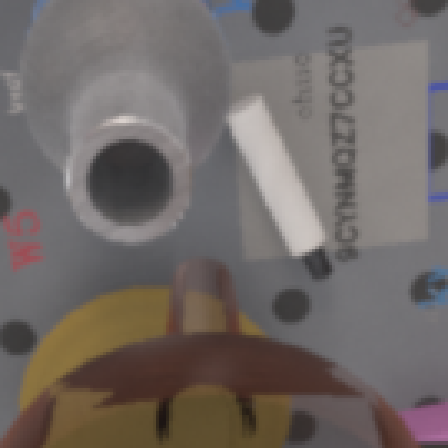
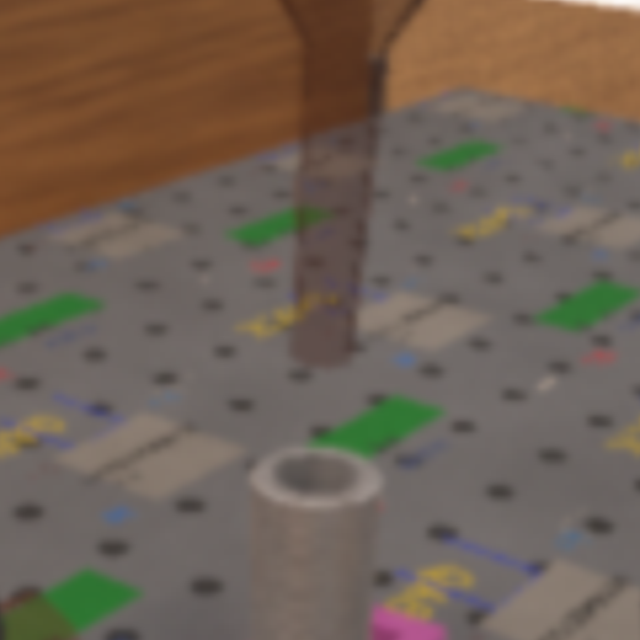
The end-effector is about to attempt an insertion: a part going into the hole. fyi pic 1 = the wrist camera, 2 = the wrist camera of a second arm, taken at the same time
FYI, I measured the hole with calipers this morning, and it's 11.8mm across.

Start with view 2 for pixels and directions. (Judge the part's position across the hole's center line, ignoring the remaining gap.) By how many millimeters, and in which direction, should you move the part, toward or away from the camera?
14.2 mm toward the camera
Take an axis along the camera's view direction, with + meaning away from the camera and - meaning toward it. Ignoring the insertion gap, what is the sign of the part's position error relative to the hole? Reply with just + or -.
+
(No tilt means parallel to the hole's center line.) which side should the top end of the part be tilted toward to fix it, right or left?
left
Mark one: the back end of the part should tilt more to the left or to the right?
left
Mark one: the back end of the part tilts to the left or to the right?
right
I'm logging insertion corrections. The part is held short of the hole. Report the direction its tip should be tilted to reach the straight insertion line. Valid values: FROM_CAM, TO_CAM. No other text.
TO_CAM
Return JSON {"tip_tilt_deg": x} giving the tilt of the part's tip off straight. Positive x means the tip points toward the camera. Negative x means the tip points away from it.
{"tip_tilt_deg": -2.7}
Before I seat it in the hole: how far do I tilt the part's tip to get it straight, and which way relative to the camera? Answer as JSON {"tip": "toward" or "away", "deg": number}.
{"tip": "toward", "deg": 2.7}
